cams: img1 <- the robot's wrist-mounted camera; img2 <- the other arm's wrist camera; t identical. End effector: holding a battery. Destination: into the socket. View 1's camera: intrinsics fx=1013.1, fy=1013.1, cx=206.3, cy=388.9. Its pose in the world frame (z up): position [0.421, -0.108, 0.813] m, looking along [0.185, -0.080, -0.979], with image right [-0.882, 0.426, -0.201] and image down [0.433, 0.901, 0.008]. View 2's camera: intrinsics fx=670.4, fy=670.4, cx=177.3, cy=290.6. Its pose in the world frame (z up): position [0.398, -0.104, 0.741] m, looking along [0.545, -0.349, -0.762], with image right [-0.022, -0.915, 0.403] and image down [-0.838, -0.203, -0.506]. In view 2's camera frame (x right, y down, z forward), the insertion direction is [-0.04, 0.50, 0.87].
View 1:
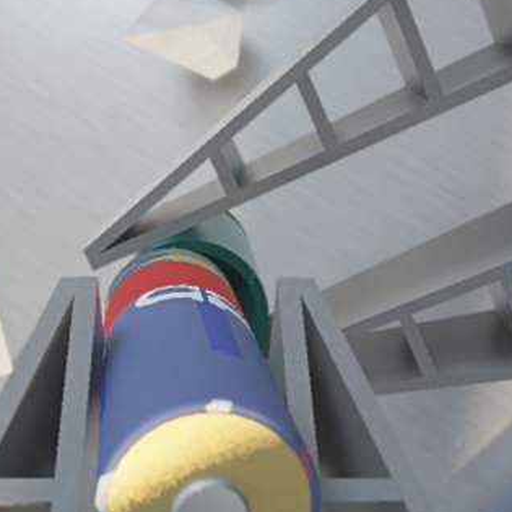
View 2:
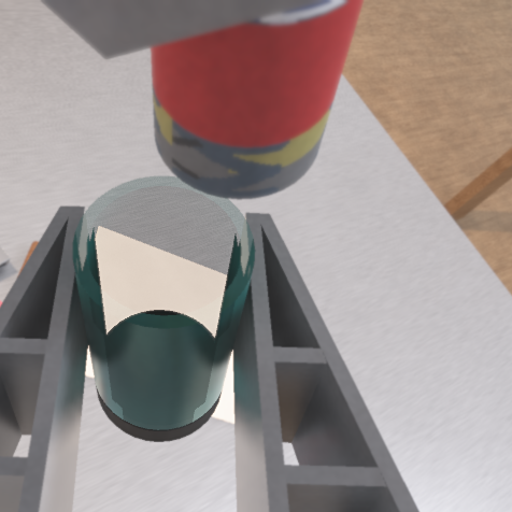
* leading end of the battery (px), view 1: (170, 312)
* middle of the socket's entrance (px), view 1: (190, 318)
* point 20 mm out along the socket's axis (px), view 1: (191, 363)
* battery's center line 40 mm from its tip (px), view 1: (197, 449)
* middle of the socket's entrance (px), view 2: (164, 247)
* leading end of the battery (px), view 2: (236, 133)
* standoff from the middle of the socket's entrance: 18.5 mm
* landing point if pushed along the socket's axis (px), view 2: (217, 251)
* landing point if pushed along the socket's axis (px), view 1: (172, 276)
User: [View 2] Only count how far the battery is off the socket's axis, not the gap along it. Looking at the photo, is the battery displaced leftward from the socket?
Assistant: No
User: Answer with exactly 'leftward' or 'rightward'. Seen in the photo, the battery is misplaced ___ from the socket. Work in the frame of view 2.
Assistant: rightward
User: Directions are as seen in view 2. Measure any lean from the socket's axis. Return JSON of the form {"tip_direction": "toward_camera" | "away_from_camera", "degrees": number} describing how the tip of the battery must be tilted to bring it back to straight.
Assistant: {"tip_direction": "toward_camera", "degrees": 3.5}
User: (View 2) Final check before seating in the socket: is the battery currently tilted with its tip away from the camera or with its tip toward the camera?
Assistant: It is tilted with its tip 3.5° away from the camera.
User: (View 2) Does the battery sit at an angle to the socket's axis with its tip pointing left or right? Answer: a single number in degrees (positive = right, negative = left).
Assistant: 1.6
